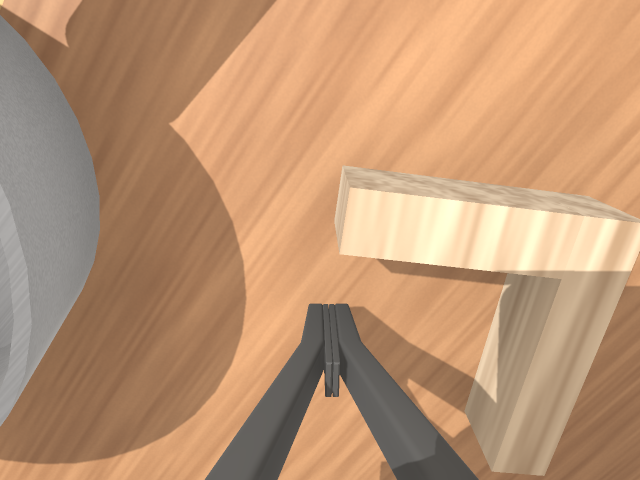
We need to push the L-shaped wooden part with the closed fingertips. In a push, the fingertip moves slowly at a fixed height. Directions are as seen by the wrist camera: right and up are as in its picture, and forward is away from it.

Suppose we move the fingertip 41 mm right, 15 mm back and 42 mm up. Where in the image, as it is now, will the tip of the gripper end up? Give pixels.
(474, 179)

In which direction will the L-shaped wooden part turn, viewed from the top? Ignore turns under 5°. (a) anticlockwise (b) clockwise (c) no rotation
b
